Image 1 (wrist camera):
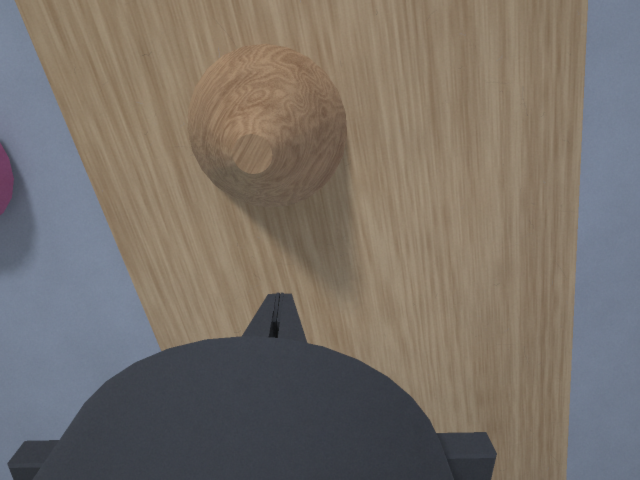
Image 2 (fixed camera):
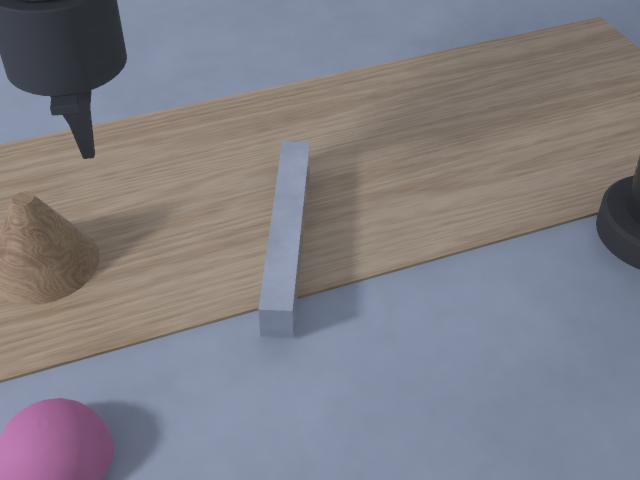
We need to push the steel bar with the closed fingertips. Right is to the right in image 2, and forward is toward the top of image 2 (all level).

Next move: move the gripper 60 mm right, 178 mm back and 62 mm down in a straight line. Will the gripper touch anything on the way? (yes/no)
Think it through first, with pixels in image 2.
Path of the gripper's tip: (89, 155) to (154, 440)
Height above the table: 84 mm to 22 mm
Nothing is in the way.
Answer: no
